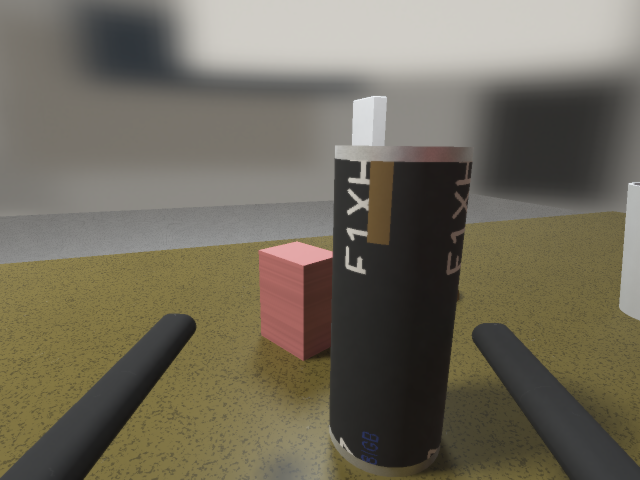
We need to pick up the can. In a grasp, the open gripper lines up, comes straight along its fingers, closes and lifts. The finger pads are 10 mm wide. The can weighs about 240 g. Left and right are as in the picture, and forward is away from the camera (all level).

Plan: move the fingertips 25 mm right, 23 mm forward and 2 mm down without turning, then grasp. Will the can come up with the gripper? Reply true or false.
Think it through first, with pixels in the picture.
Open fingertips: (269, 304) and (505, 310)
Their height above the table: 65 mm
Way in: clear.
The fingers overlap it by 25 mm from their tips.
Width at the pads: 51 mm
Once gripped, the pads press on it about 5° from head-on.
Weight: about 240 g
Center of mass: (391, 302)
The pads can hold that.
Answer: true
